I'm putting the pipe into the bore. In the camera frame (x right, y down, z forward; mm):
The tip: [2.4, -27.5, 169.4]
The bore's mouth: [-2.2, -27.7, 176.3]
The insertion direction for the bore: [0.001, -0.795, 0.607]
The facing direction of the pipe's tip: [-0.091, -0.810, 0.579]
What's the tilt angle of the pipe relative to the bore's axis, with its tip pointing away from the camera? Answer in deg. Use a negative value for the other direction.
-1.8

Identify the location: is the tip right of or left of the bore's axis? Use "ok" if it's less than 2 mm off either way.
right

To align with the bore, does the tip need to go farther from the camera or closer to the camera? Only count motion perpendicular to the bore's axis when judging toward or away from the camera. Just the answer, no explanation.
farther

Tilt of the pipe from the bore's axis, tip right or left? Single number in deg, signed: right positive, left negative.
-5.3
